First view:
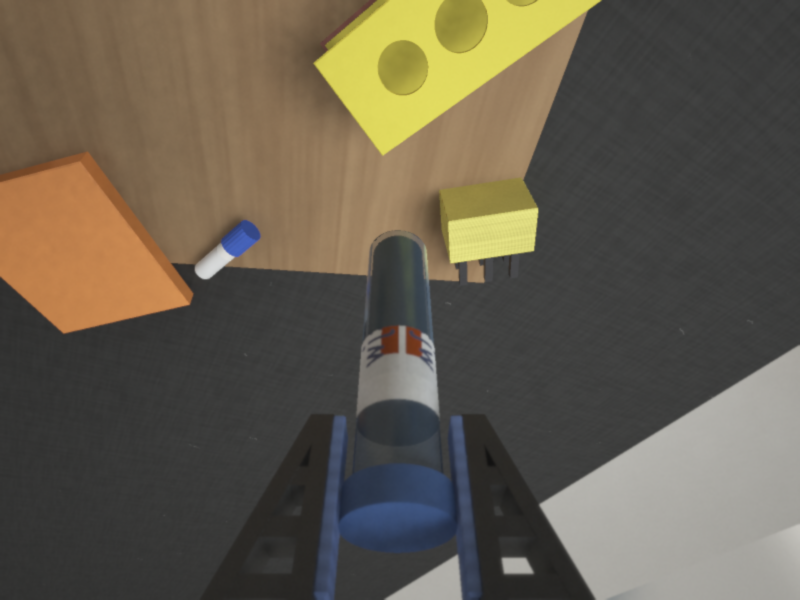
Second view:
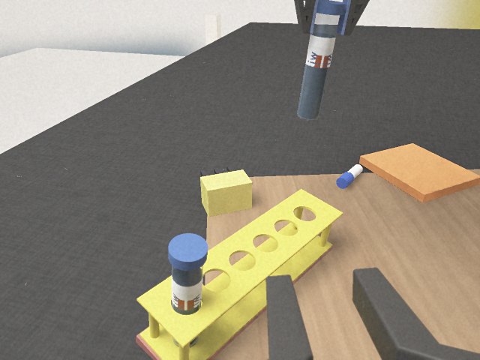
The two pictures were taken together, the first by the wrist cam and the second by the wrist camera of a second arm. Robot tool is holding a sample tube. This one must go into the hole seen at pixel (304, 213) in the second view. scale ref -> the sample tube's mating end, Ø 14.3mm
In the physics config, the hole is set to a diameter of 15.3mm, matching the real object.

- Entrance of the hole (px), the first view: (402, 68)
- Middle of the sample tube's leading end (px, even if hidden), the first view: (397, 252)
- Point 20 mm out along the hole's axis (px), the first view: (403, 85)
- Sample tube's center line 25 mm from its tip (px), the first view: (397, 322)
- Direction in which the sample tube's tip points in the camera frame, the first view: [0.00, -0.67, 0.74]
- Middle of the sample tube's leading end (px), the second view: (307, 117)
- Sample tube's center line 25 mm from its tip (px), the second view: (315, 78)
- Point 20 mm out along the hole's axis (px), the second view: (311, 189)
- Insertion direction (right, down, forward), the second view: [-0.09, 0.81, 0.57]
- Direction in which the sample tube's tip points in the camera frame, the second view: [-0.08, 0.85, 0.51]
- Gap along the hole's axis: 54.4 mm
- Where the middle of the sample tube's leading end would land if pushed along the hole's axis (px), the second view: (292, 185)
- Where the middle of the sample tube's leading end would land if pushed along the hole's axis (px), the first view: (397, 167)
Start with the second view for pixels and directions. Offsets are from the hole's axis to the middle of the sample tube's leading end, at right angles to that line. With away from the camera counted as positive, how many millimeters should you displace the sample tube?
-28.3 mm
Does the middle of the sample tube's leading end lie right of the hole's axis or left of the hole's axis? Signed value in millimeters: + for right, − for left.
-12.3
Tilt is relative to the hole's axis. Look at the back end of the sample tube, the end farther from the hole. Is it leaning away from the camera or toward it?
Away
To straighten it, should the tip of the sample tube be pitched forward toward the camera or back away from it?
The tip should be pitched back away from the camera.
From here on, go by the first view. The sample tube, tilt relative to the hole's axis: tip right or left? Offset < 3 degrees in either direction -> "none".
none
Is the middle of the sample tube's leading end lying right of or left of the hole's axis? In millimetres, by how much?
2.6 mm left
